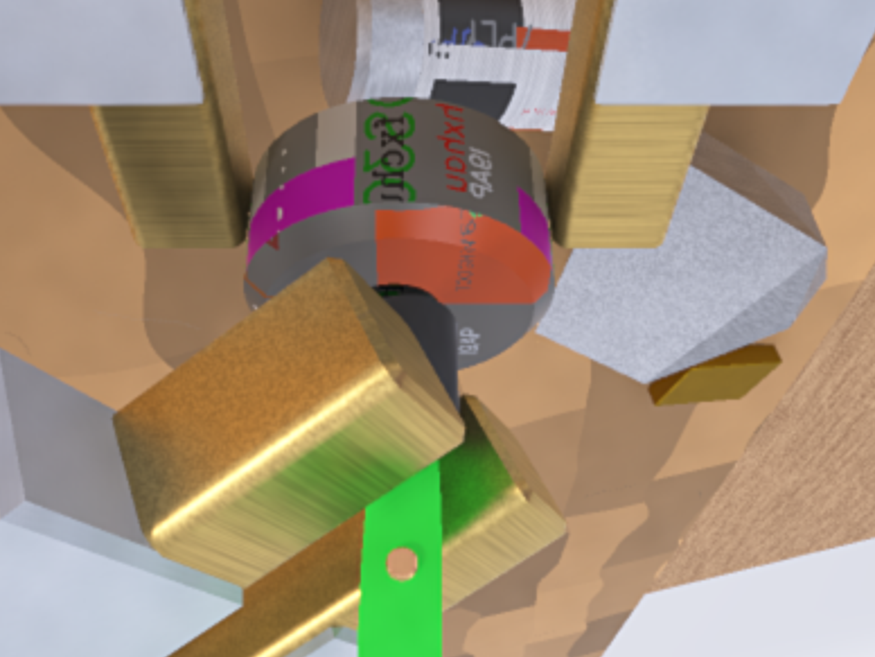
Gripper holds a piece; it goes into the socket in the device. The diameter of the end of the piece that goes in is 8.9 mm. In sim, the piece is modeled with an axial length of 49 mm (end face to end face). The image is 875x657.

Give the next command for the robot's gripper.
Swing the piece's tail end 6° away from the camera, pivoting on its tip. Move the piece 1.5 mm left and 14.9 mm away from the camera. Then guide it straight in.
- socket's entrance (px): (394, 308)
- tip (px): (408, 323)
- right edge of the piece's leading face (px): (455, 324)
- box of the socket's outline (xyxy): [348, 283, 439, 330]
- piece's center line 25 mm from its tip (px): (401, 589)
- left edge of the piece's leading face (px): (362, 322)
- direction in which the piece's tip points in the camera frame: [0.03, -0.83, 0.55]
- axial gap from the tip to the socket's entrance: 10.6 mm
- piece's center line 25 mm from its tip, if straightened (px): (410, 599)
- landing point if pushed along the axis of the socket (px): (408, 228)
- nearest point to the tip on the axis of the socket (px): (393, 394)
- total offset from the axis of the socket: 14.9 mm
